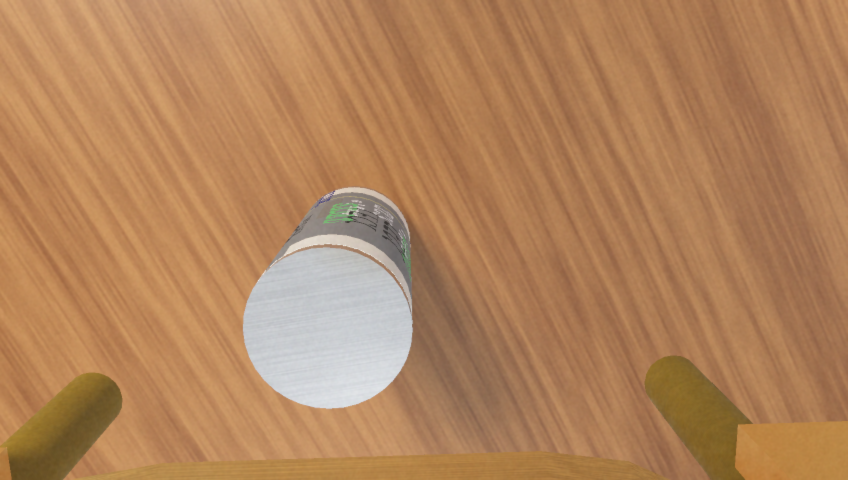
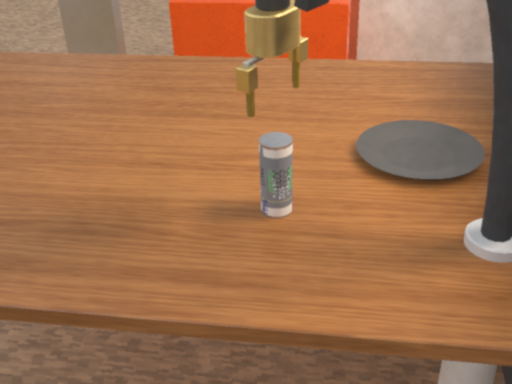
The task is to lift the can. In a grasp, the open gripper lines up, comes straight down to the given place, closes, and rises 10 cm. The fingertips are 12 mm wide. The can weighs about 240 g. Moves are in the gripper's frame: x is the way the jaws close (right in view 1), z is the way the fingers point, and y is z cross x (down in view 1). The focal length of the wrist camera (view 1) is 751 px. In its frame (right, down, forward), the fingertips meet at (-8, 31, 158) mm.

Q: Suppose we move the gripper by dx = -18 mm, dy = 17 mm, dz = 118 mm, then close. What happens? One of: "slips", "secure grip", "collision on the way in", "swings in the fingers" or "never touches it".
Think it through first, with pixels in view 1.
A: Open fingertips: (198, 307) and (493, 299)
Their height above the table: 92 mm
Way in: clear.
The fingers overlap it by 42 mm from their tips.
Width at the pads: 52 mm
Once gripped, the pads press on it about 5° from head-on.
Weight: about 240 g
Center of mass: (344, 275), 4 mm horizontally from the middle of where it's gripped
The pads can hold that.
Answer: secure grip

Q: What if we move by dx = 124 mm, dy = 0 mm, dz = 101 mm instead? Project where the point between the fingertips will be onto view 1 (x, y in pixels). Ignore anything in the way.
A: (752, 258)
